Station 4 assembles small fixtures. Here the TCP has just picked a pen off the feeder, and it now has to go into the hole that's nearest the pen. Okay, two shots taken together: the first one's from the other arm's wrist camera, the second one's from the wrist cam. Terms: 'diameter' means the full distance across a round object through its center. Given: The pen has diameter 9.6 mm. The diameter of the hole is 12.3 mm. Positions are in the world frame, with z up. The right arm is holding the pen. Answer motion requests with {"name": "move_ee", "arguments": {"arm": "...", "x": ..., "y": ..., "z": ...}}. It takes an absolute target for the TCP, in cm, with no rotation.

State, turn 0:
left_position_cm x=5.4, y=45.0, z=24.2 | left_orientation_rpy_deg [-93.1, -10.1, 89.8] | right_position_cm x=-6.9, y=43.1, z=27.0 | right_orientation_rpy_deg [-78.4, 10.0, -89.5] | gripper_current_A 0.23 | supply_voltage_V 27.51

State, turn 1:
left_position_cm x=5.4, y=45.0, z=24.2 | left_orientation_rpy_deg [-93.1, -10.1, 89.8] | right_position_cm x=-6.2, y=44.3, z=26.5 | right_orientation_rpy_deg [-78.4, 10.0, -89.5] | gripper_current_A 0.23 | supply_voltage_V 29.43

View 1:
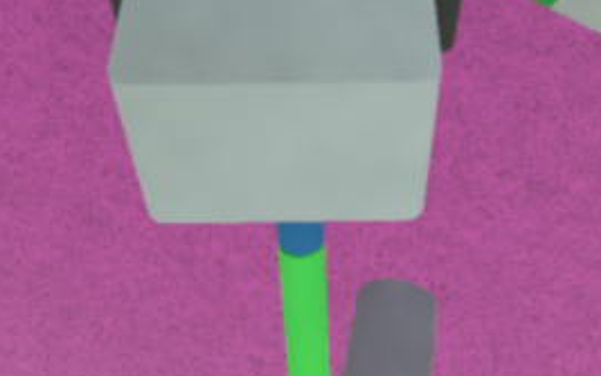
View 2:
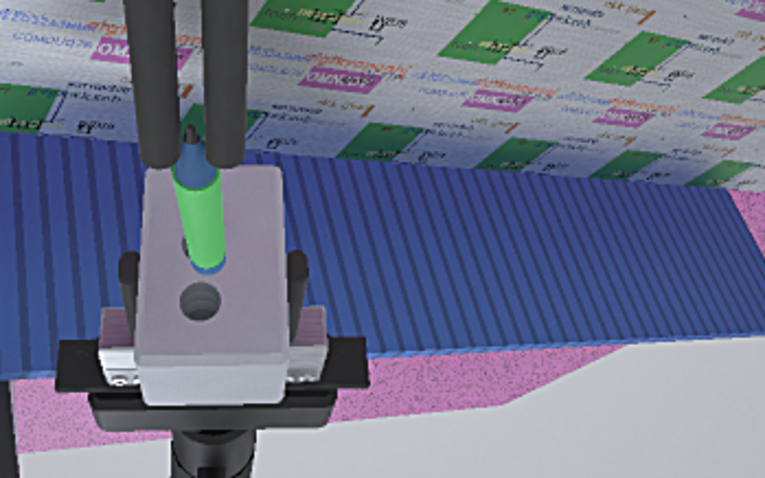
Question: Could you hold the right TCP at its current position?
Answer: {"name": "move_ee", "arguments": {"arm": "right", "x": -6.2, "y": 44.3, "z": 26.5}}
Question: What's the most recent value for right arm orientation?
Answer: [-78.4, 10.0, -89.5]
